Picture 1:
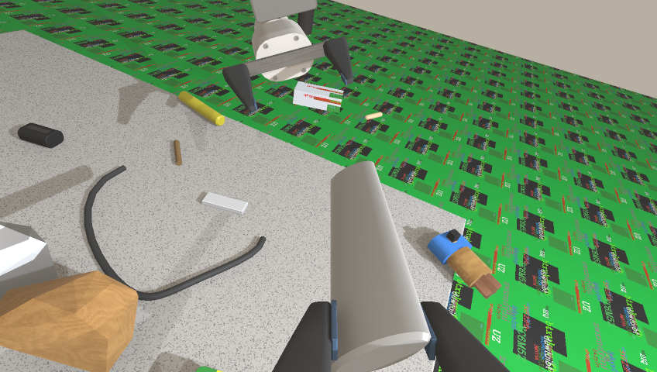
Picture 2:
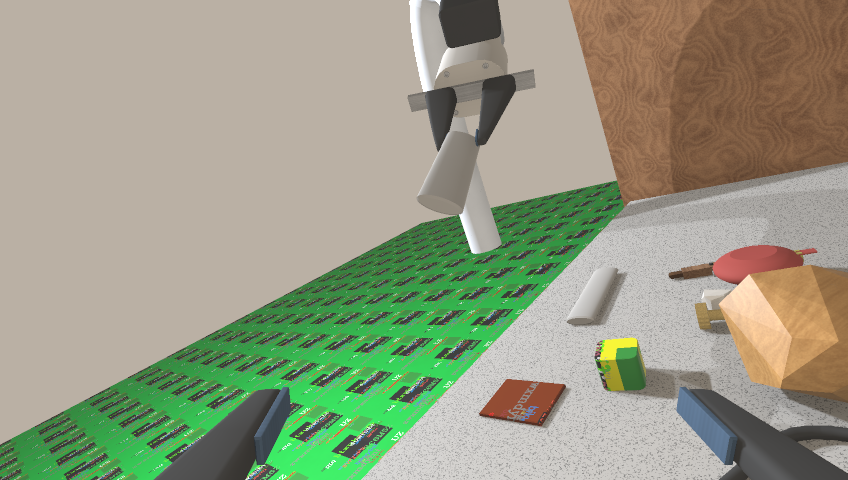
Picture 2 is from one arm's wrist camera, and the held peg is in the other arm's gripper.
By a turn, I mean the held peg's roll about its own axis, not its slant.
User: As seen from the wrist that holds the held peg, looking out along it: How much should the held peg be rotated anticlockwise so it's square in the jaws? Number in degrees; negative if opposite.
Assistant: -28

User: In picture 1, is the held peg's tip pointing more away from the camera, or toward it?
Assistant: away
